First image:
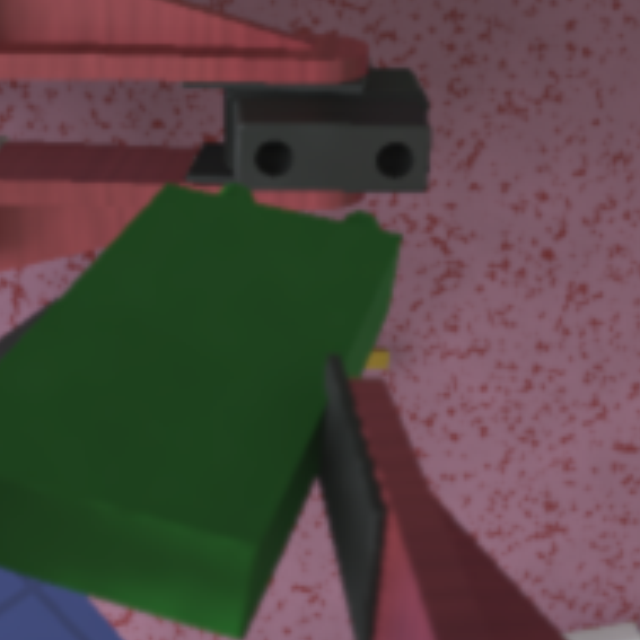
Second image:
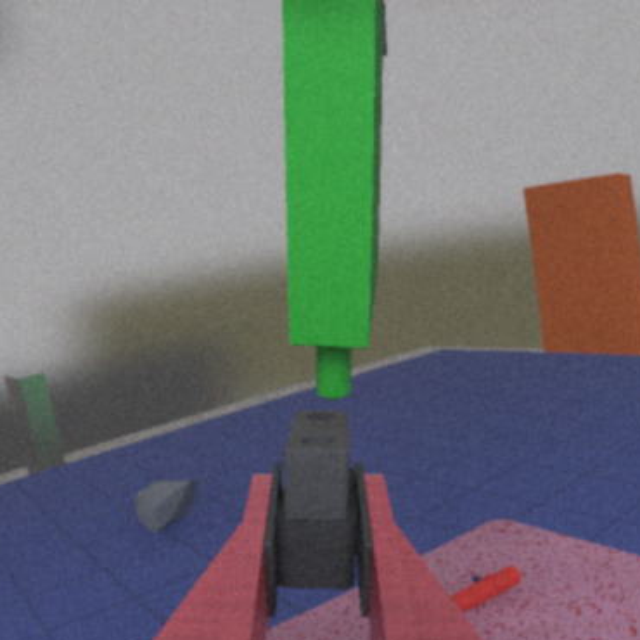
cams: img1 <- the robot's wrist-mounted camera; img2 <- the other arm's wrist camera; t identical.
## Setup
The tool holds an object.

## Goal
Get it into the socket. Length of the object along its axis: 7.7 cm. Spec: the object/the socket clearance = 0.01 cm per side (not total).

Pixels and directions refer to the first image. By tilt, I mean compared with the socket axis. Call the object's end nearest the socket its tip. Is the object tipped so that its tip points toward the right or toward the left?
Its tip points toward the right.
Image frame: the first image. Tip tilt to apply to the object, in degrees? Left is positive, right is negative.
+18°
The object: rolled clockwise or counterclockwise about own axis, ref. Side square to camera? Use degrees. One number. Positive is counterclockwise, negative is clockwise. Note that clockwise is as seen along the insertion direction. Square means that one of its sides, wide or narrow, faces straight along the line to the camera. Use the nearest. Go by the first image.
+23
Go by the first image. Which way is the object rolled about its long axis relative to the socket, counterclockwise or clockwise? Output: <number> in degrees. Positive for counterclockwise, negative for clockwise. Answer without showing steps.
-5
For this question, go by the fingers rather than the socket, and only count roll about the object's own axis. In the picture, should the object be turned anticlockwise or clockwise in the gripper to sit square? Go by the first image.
anticlockwise
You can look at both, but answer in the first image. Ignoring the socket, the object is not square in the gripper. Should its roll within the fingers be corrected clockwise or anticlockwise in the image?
Anticlockwise
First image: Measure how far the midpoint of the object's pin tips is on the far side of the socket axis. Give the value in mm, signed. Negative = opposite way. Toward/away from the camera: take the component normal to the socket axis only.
+1.8
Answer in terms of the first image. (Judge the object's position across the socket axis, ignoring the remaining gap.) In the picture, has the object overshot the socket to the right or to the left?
It has overshot to the left.
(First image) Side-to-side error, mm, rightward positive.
-6.4 mm
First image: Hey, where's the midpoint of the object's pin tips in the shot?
(299, 213)
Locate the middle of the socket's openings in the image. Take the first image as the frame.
(334, 159)
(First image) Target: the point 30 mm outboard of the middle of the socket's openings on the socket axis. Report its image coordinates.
(358, 247)
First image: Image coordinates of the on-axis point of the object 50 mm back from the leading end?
(179, 395)
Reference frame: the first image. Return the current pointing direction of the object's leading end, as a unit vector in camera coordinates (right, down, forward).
[0.34, -0.40, 0.85]
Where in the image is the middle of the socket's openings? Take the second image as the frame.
(319, 427)
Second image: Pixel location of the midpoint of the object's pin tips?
(338, 366)
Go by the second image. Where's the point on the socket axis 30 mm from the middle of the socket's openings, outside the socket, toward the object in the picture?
(321, 257)
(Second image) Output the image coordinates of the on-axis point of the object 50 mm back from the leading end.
(340, 53)
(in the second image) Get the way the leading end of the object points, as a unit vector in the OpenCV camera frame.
[0.01, 0.85, 0.52]
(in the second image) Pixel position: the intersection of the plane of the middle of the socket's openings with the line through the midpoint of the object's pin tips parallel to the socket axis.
(337, 436)
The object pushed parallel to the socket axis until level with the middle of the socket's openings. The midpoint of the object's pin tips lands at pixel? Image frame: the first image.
(293, 180)
